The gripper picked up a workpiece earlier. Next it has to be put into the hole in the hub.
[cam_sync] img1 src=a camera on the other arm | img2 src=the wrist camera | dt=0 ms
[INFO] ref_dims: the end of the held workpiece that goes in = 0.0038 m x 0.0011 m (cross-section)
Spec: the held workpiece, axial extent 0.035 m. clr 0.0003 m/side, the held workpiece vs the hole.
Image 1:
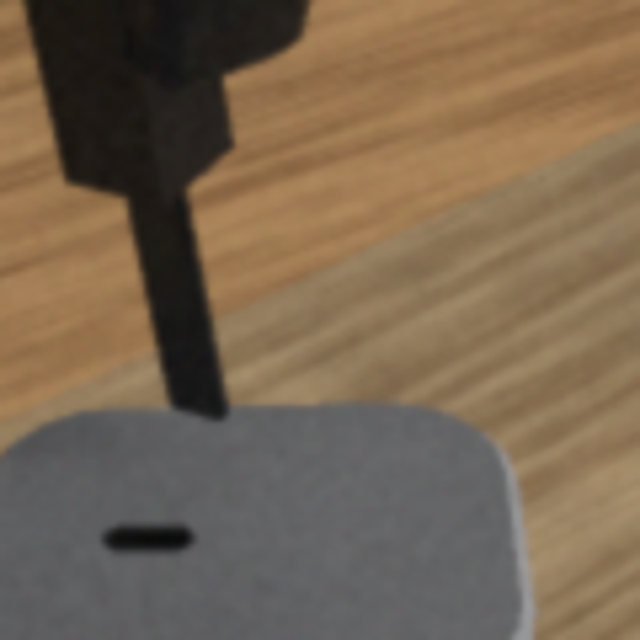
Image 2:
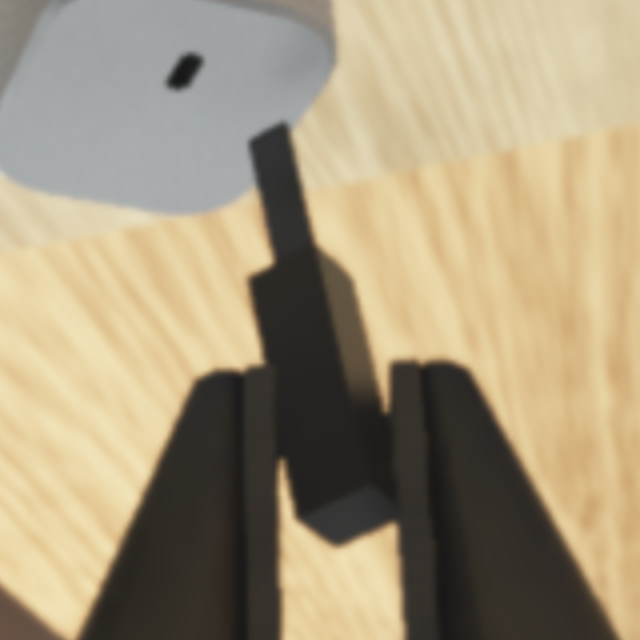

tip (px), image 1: [199, 408]
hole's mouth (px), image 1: [148, 538]
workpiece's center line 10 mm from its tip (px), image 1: [166, 244]
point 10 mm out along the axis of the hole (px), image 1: [138, 378]
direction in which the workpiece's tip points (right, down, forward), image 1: [0.15, 0.69, 0.71]
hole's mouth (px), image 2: [184, 72]
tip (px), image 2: [268, 133]
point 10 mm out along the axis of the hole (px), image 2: [192, 181]
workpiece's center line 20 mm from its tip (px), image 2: [313, 337]
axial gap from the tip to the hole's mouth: 2 mm
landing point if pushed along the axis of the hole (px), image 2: [266, 112]
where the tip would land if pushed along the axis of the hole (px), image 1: [200, 439]
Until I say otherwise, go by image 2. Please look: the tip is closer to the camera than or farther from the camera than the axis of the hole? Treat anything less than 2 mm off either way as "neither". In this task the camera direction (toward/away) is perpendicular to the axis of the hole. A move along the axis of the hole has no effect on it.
farther
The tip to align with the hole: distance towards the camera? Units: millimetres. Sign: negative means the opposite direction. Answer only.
6
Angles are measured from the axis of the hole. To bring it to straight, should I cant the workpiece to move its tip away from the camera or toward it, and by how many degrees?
Tip toward the camera, 6°
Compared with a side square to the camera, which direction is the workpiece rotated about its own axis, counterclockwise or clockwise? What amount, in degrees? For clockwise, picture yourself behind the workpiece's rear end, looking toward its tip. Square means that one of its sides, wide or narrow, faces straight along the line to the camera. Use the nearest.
Unclear from this view: somewhere between 16° counterclockwise and 45° counterclockwise. A closer look or another angle would help.
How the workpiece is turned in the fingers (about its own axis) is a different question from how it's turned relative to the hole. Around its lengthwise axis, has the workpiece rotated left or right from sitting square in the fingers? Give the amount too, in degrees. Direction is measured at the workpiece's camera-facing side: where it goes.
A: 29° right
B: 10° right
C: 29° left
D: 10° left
C
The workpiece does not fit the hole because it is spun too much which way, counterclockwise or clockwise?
clockwise
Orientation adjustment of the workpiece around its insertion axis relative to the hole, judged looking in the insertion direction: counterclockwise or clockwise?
counterclockwise
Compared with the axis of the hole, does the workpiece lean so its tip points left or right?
left
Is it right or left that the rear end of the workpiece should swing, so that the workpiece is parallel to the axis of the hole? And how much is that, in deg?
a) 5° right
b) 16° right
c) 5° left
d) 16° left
c
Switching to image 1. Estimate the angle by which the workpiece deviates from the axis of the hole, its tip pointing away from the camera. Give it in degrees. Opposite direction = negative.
-2
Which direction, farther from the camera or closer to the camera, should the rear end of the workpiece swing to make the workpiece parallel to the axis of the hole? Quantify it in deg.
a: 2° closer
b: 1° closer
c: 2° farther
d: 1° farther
a
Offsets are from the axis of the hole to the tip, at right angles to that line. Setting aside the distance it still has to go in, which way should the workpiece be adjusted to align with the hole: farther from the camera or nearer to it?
Nearer
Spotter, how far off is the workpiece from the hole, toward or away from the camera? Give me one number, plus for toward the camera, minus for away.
-8 mm
